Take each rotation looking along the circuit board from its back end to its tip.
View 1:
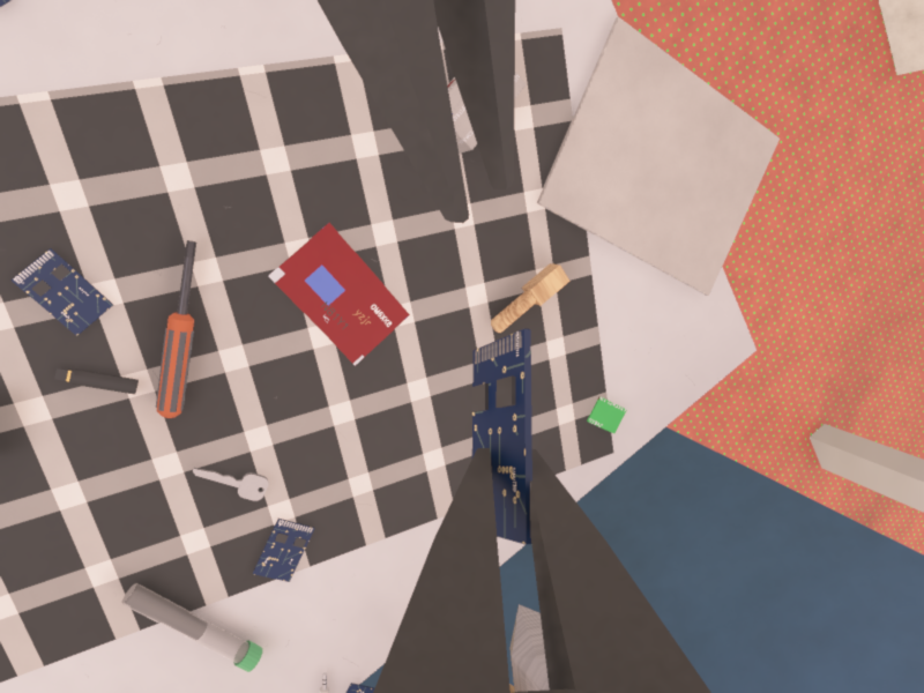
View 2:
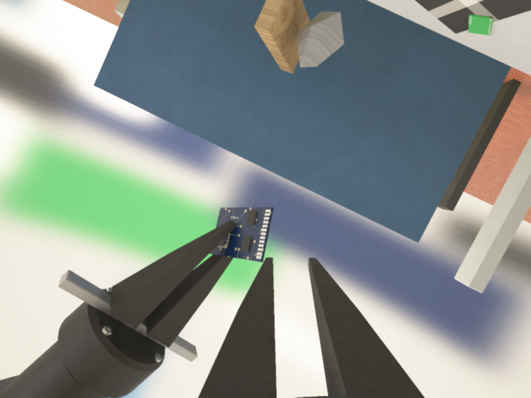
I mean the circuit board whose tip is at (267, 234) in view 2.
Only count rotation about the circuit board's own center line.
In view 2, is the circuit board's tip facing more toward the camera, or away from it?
toward
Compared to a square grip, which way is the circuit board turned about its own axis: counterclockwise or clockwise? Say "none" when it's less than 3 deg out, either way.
clockwise
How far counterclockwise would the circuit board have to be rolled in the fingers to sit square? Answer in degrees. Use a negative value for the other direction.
23
